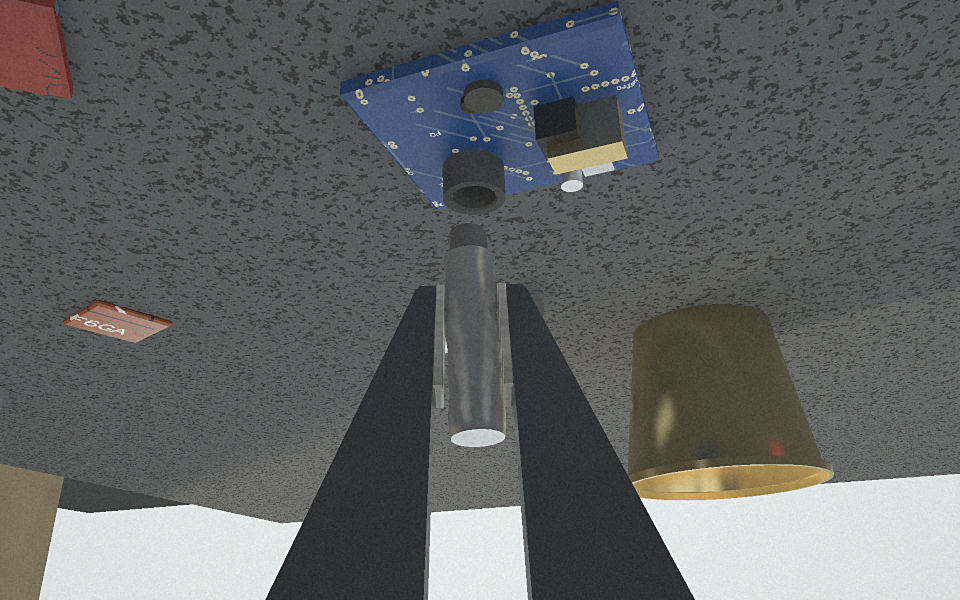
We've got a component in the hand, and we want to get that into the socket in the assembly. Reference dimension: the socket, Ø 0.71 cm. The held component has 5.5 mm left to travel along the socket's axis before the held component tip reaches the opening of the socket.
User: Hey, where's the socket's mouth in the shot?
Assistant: (474, 198)

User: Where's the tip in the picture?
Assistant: (467, 233)

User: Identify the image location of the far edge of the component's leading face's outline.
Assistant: (468, 243)

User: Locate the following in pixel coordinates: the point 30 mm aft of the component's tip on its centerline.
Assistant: (476, 405)

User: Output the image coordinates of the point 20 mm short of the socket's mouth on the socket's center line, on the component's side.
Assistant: (477, 310)

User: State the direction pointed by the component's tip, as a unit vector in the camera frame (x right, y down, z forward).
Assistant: [-0.05, -0.87, 0.49]

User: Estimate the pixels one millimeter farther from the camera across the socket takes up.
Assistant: 3.2

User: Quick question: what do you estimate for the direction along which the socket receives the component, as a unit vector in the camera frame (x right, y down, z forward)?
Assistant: [-0.03, -0.91, 0.41]

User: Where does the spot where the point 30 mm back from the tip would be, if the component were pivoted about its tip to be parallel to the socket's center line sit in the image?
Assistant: (471, 411)

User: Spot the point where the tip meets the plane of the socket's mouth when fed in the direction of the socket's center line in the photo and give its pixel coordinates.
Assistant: (467, 204)

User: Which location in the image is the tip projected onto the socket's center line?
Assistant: (475, 227)

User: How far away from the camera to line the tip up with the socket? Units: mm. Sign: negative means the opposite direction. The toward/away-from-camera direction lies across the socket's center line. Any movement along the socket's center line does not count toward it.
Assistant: -1.8

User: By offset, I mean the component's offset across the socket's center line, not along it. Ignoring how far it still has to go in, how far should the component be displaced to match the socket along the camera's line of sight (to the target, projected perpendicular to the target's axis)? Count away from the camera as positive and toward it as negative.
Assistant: -1.8 mm

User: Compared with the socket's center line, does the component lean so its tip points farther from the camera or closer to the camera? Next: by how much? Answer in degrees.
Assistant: farther, 5.2°

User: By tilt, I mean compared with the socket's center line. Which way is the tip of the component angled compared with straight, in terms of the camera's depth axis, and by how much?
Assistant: Away from the camera, 5.2°

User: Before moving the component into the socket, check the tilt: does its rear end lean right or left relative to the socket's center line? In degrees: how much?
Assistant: right, 1.4°
